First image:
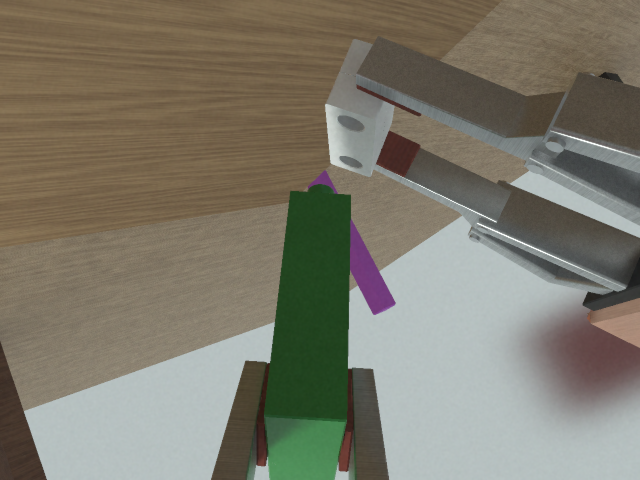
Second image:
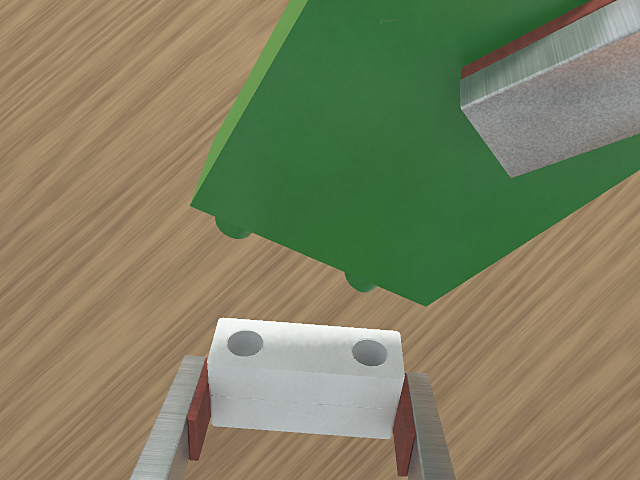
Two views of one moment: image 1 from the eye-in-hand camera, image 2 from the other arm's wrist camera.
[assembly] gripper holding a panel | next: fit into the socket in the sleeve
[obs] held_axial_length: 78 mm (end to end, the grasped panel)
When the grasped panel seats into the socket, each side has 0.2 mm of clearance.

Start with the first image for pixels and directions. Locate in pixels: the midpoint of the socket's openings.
(350, 144)
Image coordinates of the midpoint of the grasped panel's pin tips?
(318, 225)
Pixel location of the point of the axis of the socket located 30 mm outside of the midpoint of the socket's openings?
(318, 223)
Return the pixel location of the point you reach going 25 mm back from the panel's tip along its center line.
(314, 286)
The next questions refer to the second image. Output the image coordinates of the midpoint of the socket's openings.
(307, 346)
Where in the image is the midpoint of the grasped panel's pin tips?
(298, 250)
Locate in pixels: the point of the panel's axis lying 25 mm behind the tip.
(357, 189)
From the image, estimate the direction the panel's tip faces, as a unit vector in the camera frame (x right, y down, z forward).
[-0.48, 0.48, 0.73]
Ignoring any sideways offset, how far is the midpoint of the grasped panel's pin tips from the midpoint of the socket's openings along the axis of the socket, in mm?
29.9 mm
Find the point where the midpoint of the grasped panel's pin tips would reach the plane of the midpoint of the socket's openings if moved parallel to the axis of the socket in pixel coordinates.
(293, 345)
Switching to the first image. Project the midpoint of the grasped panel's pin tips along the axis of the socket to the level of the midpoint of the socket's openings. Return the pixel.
(350, 148)
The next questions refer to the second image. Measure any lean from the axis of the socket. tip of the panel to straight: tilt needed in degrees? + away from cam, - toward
-20°
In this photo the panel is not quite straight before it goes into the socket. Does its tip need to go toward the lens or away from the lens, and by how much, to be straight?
Toward the lens, 20°
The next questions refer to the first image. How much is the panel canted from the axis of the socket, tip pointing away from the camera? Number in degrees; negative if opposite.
29
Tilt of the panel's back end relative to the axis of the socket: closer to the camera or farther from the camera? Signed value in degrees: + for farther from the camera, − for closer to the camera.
-29
